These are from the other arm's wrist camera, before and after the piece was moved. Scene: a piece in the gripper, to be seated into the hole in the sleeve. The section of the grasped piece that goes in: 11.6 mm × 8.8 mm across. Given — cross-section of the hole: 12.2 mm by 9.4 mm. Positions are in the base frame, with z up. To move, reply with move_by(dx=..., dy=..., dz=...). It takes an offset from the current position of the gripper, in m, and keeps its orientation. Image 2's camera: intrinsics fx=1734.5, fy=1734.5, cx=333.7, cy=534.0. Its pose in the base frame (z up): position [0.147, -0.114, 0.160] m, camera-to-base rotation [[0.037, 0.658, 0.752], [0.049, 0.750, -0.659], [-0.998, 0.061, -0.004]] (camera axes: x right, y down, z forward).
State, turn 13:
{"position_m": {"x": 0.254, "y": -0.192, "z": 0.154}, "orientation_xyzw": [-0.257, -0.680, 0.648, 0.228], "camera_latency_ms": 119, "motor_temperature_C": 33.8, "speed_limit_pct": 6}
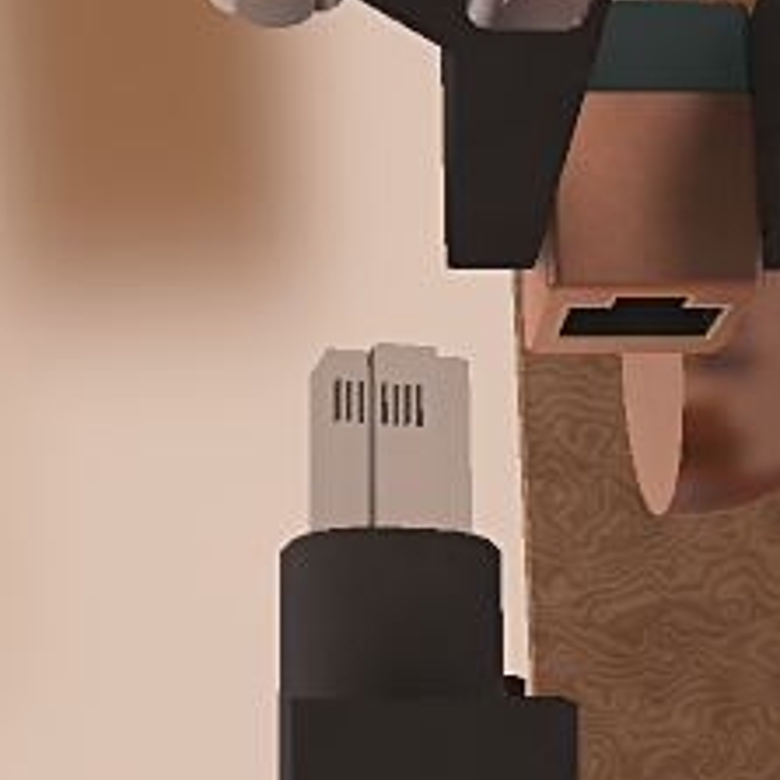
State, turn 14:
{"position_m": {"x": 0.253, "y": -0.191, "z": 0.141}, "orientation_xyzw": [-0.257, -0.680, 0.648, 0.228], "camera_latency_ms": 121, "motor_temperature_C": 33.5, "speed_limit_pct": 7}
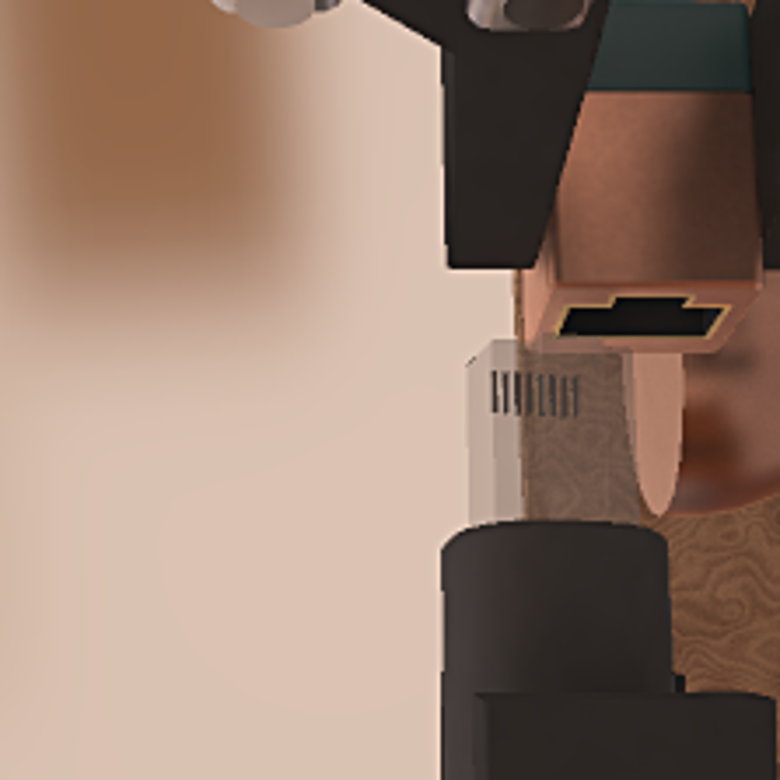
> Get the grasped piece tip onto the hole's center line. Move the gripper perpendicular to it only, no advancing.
move_by(dx=0.001, dy=0.000, dz=-0.007)
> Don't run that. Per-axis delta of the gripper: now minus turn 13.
{"x": -0.001, "y": 0.001, "z": -0.013}
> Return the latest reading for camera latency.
121 ms
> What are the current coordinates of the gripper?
{"x": 0.253, "y": -0.191, "z": 0.141}
